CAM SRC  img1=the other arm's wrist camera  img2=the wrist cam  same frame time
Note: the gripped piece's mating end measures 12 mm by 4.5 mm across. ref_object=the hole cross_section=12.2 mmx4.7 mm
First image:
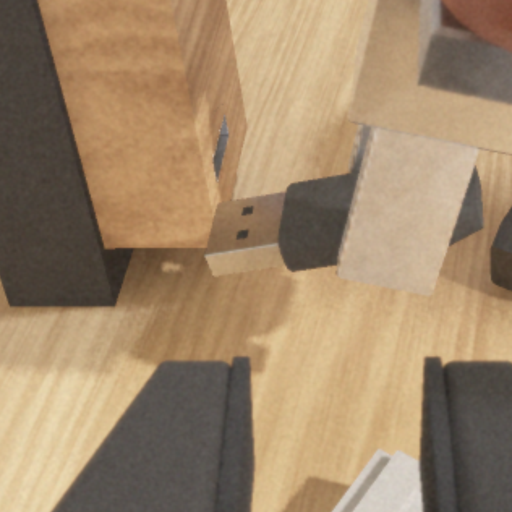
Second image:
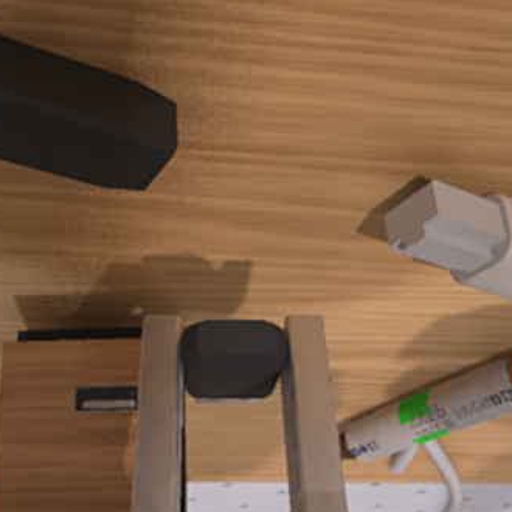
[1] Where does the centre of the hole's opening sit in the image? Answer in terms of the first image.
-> [220, 147]
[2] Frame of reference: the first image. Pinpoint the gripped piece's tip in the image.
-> [214, 239]
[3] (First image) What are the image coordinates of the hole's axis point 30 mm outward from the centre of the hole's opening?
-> [394, 144]
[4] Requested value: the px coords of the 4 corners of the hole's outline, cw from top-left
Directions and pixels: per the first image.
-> [224, 114], [228, 135], [216, 182], [212, 160]
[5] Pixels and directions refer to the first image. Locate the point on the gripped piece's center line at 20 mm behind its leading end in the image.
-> [338, 218]
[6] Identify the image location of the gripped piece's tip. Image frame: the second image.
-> [228, 391]
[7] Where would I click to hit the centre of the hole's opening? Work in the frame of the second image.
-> [108, 398]
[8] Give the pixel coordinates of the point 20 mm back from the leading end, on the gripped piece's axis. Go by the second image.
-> [231, 369]
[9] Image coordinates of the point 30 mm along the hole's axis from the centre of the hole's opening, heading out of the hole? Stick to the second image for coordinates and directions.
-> [88, 329]
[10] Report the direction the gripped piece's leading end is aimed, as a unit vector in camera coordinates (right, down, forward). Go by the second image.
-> [0.00, 0.28, 0.96]
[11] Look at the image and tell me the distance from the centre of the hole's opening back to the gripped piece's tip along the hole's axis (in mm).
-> 2.9
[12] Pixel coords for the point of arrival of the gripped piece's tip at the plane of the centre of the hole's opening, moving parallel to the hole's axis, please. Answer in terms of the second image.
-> [227, 397]
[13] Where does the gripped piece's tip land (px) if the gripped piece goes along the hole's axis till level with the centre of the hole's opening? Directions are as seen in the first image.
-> [196, 239]
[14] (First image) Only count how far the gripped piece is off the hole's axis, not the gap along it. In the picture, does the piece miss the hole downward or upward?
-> It misses downward in the picture.
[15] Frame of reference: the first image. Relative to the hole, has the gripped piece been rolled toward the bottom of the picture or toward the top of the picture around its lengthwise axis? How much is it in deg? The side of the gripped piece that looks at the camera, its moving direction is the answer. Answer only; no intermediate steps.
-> 1.7 deg up
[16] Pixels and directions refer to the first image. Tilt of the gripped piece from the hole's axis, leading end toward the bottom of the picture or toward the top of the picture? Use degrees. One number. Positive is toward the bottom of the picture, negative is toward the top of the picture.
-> 8.4
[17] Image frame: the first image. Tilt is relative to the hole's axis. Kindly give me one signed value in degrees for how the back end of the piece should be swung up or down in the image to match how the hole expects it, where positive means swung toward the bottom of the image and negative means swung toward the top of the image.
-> +8.4°
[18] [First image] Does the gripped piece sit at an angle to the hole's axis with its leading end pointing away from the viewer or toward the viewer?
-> away
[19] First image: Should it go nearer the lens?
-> No
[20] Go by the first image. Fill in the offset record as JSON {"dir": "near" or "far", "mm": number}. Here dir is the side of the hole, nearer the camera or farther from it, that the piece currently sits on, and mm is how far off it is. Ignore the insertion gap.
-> {"dir": "near", "mm": 16.8}
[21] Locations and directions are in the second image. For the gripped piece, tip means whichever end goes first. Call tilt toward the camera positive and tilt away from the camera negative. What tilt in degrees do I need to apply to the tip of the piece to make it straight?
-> +10.7°
